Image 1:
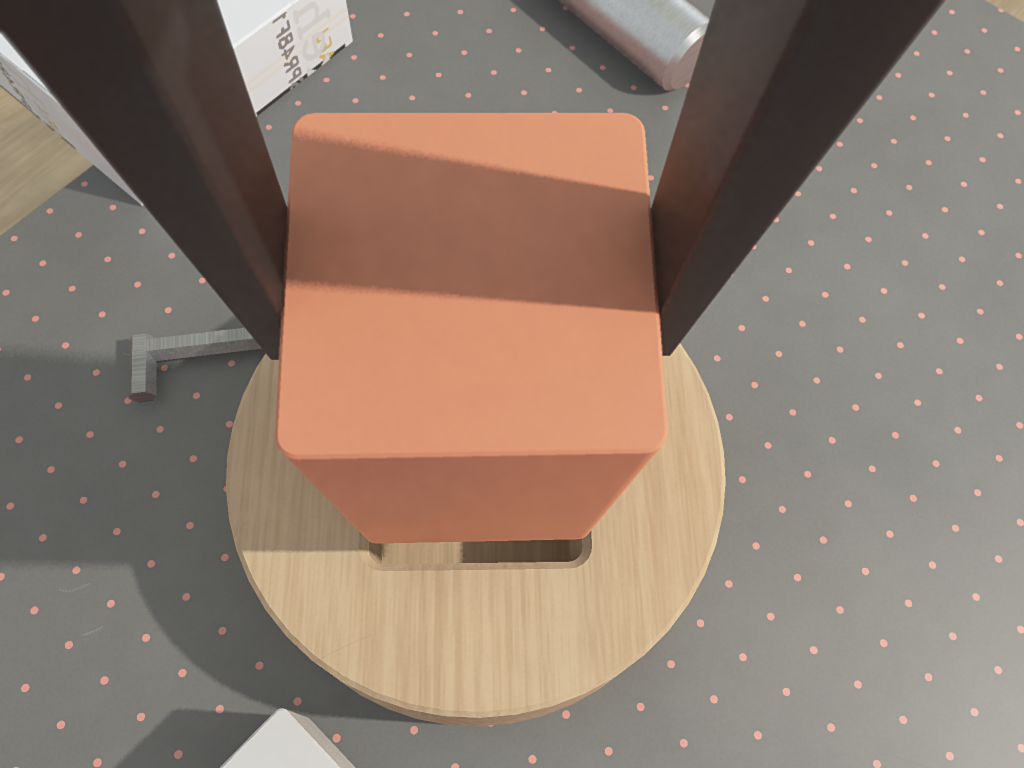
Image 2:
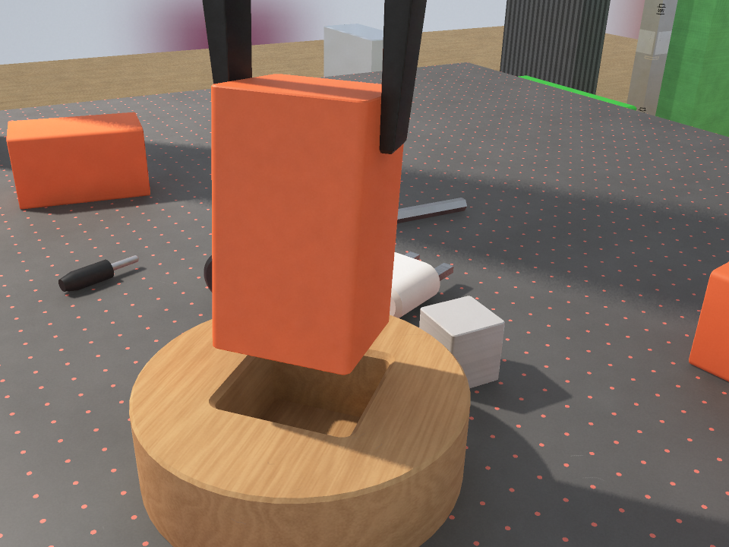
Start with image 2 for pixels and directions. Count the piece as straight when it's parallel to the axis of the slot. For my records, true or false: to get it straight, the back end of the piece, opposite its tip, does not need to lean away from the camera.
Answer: True
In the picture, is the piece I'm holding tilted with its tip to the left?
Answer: Yes
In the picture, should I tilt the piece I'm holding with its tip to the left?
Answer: No
